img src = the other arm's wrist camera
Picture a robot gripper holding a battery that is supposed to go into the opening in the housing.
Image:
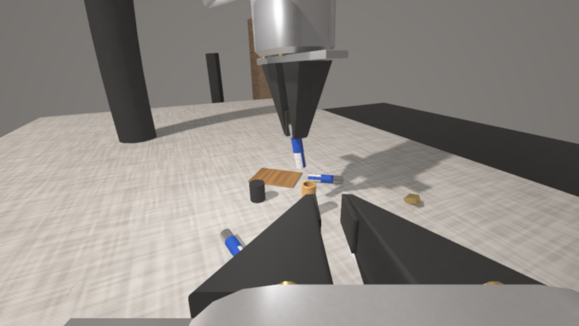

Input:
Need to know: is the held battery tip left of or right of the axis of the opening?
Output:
Left
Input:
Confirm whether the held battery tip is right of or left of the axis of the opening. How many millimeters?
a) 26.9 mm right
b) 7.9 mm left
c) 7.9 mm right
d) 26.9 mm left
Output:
b
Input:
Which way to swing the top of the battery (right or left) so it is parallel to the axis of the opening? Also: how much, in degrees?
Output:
Right, 9°
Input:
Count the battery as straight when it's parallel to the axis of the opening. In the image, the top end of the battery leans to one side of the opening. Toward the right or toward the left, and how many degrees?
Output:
Toward the left, 9°
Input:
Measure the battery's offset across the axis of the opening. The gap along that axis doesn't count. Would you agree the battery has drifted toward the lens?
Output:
No
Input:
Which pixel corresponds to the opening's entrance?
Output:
(309, 184)
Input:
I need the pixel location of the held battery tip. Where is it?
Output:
(301, 167)
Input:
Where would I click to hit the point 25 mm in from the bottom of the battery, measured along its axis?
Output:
(297, 143)
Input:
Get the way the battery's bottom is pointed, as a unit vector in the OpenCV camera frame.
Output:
[0.17, 0.93, 0.34]
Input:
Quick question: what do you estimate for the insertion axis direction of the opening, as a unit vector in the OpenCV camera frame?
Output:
[0.01, 0.92, 0.40]
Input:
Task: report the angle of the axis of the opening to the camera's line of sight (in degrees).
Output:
62°
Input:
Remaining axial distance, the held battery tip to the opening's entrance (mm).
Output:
11.8 mm
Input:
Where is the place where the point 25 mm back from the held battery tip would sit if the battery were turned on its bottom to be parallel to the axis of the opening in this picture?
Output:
(301, 143)
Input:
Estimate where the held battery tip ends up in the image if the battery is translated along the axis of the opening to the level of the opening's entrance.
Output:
(301, 177)
